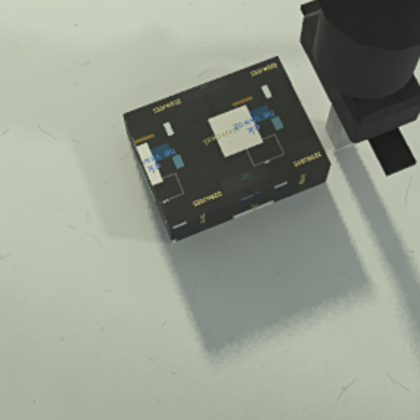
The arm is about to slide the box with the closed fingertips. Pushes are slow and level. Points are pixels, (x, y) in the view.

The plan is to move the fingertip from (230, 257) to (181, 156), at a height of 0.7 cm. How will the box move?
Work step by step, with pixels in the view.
In the view, it goes mostly up.
The center of mass is at (225, 148). Projected to the push's height, it's at (225, 153).
The push's line passes left of the center of mass.
Pushing up, left of the center of mass, turns it clockwise.
Answer: It slides, and turns clockwise by about 35° (seen from above).
